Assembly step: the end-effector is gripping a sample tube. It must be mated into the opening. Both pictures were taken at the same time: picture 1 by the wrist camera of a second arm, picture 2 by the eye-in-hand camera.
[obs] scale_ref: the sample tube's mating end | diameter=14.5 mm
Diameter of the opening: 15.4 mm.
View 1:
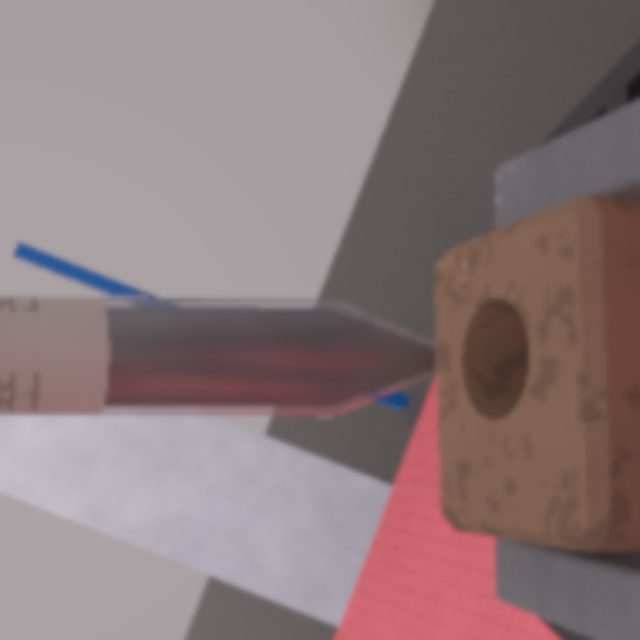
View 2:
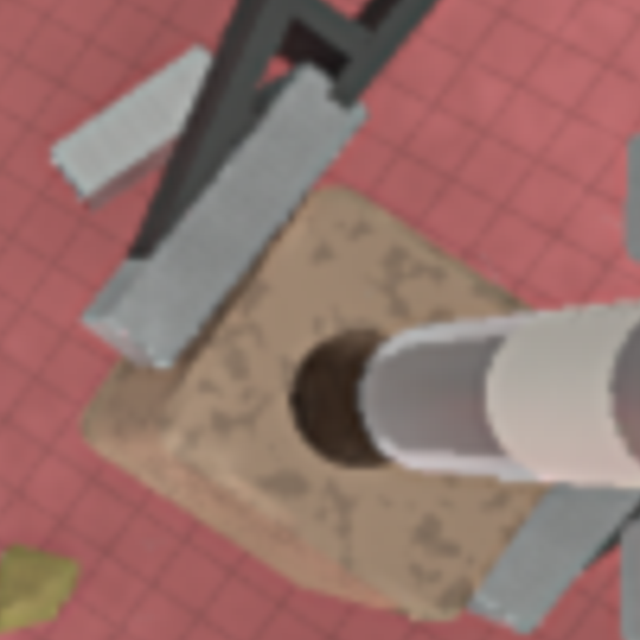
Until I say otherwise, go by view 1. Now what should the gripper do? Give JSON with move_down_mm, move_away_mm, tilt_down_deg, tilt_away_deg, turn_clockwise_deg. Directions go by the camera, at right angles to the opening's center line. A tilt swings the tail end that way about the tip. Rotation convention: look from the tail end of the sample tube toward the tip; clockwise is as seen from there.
{"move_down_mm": 0.0, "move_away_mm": 0.0, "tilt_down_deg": 0, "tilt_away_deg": 0, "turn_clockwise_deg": 0}
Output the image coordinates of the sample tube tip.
[435, 358]
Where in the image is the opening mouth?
[493, 359]
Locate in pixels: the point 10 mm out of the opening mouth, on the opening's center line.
[415, 358]
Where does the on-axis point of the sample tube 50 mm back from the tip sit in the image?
[34, 356]
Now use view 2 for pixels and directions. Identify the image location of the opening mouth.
[361, 399]
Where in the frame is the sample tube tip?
[386, 399]
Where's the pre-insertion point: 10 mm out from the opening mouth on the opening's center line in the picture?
[395, 399]
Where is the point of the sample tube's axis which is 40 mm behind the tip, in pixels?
[563, 395]
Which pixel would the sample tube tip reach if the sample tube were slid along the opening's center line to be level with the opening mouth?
[361, 399]
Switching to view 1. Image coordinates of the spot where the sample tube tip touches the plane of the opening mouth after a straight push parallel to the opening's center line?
[493, 359]
